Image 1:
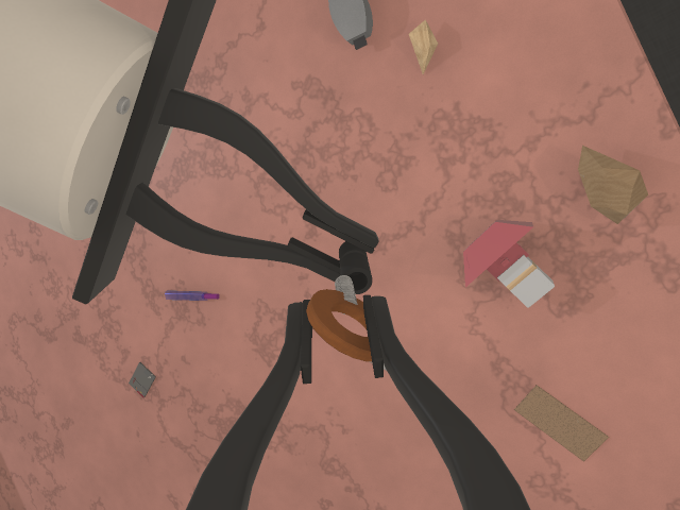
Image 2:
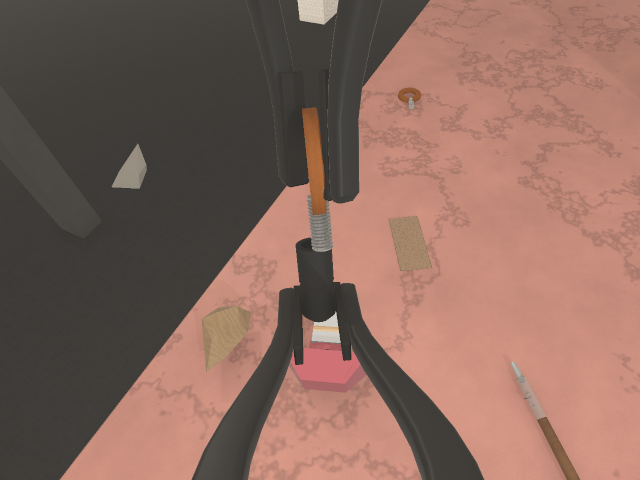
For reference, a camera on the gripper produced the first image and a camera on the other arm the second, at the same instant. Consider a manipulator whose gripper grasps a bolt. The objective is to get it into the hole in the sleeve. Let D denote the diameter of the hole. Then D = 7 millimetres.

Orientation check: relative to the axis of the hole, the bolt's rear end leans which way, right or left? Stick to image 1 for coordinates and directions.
right
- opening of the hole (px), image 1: (357, 281)
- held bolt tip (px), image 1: (343, 282)
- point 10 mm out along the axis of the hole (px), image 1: (359, 297)
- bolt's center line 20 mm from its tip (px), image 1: (349, 316)
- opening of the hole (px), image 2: (313, 243)
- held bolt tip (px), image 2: (322, 247)
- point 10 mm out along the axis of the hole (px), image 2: (310, 210)
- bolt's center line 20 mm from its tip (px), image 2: (315, 176)
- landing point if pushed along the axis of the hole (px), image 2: (322, 248)
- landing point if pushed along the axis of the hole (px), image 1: (343, 282)
